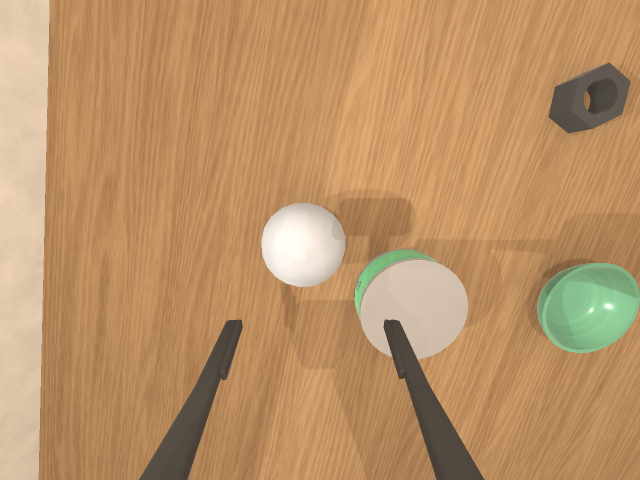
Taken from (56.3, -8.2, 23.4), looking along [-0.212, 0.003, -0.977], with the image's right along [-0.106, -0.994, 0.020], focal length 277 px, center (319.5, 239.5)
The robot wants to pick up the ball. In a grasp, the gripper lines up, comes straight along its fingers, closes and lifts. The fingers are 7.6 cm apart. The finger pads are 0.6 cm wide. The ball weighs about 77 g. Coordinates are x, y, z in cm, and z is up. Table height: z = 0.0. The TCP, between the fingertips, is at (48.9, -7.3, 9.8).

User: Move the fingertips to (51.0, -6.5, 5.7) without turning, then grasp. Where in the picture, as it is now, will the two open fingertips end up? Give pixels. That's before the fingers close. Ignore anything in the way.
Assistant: (241, 264) and (355, 264)

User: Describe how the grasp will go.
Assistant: It slips out of the fingers as they lift.

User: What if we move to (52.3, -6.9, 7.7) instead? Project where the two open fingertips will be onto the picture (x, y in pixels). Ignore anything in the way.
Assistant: (234, 252) and (364, 253)

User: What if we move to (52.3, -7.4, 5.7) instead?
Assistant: (251, 244) and (367, 245)

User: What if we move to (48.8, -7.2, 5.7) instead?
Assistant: (256, 294) and (368, 294)

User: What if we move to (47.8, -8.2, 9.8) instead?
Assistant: (262, 339) and (401, 339)

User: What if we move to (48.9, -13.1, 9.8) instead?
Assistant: (350, 311) and (490, 311)

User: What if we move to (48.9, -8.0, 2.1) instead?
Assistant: (275, 274) and (369, 274)

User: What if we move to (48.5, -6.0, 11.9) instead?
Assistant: (204, 356) and (368, 356)

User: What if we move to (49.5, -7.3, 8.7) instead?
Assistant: (245, 303) and (378, 303)
